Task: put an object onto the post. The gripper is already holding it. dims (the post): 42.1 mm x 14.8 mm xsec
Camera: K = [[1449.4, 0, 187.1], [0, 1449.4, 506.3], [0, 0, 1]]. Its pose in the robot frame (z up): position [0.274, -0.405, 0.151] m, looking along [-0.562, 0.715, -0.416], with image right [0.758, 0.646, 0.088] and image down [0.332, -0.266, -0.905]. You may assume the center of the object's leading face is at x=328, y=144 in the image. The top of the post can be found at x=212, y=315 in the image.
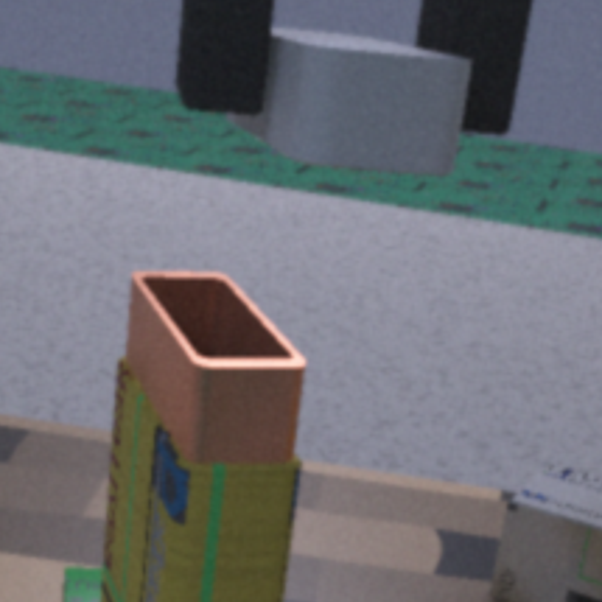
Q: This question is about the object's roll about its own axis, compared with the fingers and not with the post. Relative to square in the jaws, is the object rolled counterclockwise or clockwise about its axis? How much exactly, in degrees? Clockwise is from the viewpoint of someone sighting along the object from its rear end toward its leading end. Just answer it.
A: 5° counterclockwise

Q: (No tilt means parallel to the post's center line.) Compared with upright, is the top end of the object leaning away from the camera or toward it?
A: away

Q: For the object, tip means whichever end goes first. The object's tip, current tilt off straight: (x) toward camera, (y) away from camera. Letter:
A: x

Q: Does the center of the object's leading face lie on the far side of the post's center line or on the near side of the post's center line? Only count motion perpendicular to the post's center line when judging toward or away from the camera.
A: near side

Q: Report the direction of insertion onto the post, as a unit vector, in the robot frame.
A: [0.00, 0.00, -1.00]

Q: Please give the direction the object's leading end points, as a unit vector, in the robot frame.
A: [0.04, -0.06, -1.00]

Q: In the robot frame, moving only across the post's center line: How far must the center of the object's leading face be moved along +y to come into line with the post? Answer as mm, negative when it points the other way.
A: 3.9

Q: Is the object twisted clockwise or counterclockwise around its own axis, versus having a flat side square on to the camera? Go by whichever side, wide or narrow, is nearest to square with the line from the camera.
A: counterclockwise

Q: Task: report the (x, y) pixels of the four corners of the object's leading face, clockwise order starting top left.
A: x=220, y=117, x=351, y=128, x=462, y=178, x=298, y=164

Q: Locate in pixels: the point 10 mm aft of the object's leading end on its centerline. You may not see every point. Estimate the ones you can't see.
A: x=339, y=59

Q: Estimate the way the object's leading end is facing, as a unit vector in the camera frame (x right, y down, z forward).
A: [-0.10, 0.93, 0.35]

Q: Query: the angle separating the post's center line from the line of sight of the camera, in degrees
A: 73

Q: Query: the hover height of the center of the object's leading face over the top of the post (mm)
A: 27.2

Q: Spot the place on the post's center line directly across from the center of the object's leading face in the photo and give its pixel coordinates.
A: x=232, y=115

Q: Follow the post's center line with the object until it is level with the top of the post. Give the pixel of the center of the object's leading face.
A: x=301, y=356
